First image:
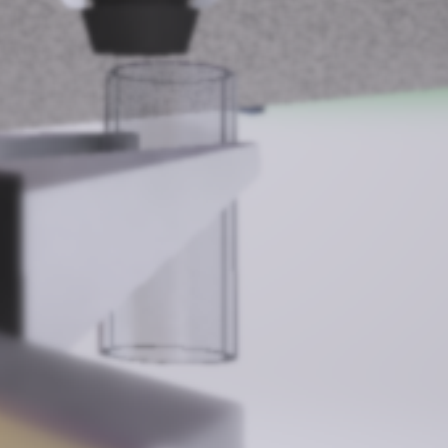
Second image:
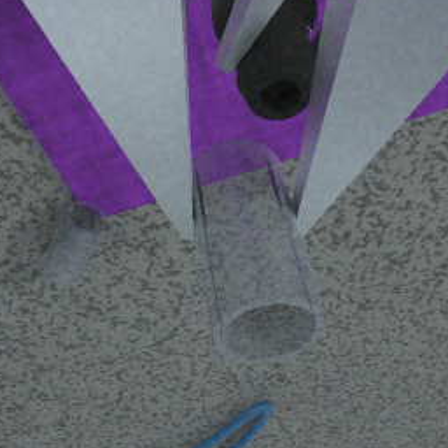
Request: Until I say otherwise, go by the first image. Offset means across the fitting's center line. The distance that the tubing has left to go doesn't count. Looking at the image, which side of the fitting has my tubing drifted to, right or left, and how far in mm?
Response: Right, 4 mm
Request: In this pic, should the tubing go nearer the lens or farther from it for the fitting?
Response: Nearer
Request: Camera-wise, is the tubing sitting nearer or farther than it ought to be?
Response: farther
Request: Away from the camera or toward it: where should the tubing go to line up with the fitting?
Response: Toward it
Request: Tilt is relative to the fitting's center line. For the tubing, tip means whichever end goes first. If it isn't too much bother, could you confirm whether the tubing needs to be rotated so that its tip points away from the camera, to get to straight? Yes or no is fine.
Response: No
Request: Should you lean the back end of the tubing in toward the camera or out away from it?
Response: away
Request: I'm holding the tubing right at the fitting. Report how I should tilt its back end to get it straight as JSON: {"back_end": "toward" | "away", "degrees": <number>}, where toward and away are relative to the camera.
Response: {"back_end": "away", "degrees": 8}
